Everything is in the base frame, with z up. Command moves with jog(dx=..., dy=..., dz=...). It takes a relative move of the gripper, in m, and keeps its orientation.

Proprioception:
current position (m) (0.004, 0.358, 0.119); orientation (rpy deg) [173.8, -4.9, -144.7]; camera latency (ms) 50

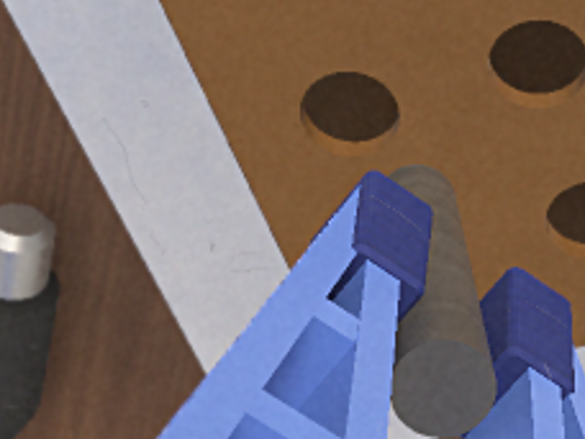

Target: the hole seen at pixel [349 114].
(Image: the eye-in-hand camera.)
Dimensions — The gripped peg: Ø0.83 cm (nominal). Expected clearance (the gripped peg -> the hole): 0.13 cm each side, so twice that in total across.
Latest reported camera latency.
50 ms
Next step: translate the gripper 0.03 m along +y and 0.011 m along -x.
jog(dx=-0.011, dy=0.030, dz=0.000)
